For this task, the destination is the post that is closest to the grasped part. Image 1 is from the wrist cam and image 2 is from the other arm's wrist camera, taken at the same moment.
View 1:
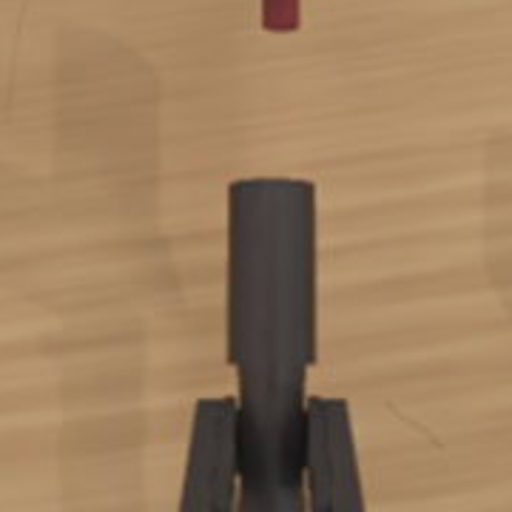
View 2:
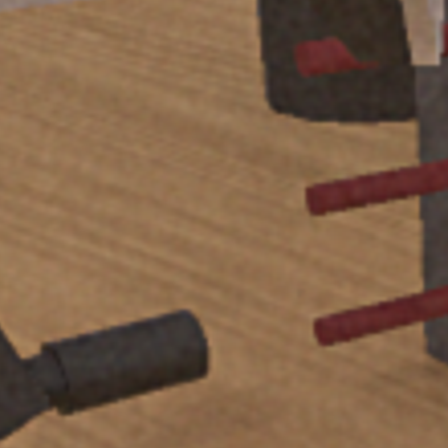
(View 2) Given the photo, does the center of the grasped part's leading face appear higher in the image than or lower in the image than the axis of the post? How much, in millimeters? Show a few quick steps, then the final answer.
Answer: Leading end at (194, 343), post at (321, 332)
Gap along the axis ≈ 22.7 mm
Pushed straight on, it lands at (316, 314)
Its miss has a component of 18.8 px up in the image
Scale that way ≈ 5.82 px/mm
Offset = 18.8 / 5.82 = 3.2 mm
Answer: higher, 3.2 mm
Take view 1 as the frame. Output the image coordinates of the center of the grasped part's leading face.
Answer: (271, 183)
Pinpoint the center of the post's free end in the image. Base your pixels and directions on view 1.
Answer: (281, 26)
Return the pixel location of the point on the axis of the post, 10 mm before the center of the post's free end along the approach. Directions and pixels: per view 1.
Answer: (281, 96)
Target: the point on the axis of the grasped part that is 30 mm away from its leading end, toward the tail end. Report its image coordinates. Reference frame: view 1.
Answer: (271, 414)
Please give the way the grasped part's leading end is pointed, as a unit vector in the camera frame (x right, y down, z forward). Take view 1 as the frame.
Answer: [0.00, -0.99, 0.15]
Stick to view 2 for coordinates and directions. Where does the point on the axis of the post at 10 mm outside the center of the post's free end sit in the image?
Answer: (269, 345)
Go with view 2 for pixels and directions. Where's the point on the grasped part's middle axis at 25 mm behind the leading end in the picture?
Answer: (45, 382)
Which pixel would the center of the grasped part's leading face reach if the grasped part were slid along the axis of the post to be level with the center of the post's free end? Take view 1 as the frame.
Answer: (271, 20)
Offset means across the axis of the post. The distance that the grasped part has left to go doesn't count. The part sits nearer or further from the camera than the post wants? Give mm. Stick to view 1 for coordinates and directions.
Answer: Nearer, 3.0 mm.
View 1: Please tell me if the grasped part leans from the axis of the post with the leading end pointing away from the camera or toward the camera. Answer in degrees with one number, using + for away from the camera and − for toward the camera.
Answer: -1
